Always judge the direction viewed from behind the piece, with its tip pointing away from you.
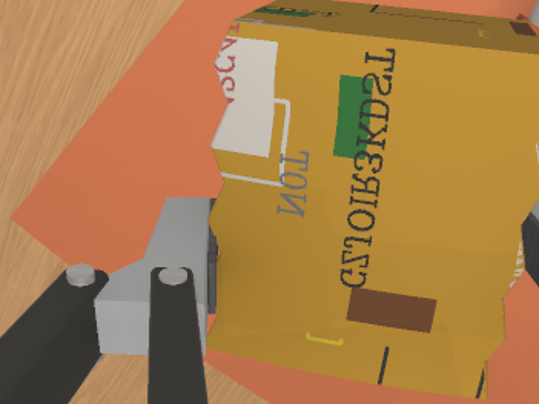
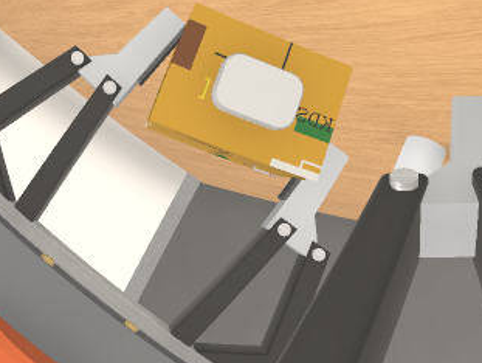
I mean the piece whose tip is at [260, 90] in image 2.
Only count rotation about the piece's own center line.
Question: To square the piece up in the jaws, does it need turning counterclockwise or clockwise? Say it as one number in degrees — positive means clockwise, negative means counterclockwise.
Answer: -19
